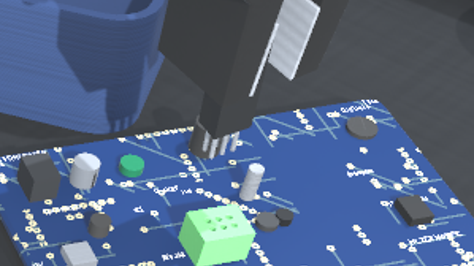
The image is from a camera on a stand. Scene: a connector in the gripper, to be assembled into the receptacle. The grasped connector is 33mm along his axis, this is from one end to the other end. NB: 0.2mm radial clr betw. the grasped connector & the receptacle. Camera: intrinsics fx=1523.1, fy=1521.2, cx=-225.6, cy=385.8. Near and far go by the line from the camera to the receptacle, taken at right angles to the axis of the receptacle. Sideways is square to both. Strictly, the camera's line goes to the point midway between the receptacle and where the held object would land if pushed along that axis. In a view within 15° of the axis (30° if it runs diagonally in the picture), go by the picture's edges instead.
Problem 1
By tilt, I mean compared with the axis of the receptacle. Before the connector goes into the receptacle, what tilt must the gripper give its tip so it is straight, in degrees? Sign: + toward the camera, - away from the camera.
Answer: +5°
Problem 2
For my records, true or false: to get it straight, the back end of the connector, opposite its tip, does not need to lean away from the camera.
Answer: False
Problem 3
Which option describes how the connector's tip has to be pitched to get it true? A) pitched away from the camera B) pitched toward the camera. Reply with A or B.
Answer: B
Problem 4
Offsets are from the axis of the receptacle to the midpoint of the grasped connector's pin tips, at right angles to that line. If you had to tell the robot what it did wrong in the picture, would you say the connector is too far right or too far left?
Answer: I'd say it's too far left.
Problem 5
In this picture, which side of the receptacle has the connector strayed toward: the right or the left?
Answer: It has strayed toward the left.
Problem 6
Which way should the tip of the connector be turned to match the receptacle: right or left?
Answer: Left
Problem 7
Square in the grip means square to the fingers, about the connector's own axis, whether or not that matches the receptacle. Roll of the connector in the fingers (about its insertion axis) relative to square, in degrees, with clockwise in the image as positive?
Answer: 9°
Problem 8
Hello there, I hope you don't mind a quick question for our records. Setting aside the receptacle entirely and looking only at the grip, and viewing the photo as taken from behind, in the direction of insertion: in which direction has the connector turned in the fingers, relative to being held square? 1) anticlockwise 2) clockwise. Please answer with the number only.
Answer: 2
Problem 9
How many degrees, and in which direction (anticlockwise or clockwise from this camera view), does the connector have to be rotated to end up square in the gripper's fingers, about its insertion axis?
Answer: 9°, anticlockwise
